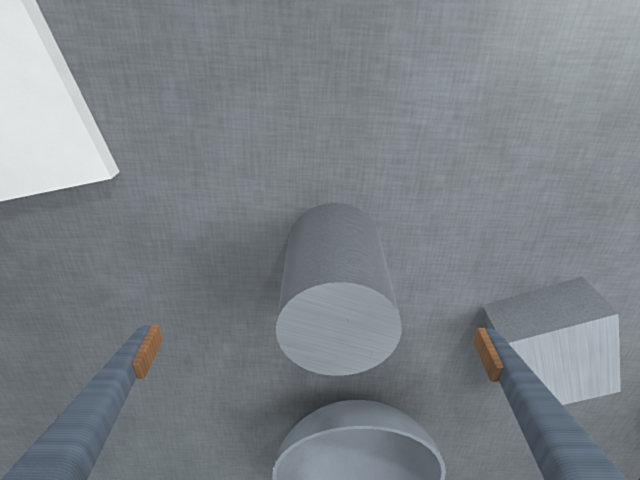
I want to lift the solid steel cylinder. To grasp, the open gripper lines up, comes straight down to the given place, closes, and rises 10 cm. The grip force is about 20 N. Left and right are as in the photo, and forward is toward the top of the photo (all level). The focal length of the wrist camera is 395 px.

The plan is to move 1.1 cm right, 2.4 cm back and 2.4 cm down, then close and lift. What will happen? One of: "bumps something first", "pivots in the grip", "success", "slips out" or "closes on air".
closes on air

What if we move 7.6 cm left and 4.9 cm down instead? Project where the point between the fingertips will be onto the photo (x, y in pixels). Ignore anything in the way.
[145, 253]

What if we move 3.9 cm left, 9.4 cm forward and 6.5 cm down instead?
[208, 3]

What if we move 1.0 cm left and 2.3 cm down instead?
[291, 290]

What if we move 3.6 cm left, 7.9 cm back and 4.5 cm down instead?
[251, 382]

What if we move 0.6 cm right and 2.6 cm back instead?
[335, 386]

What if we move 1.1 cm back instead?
[318, 357]

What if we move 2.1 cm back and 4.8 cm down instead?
[319, 292]
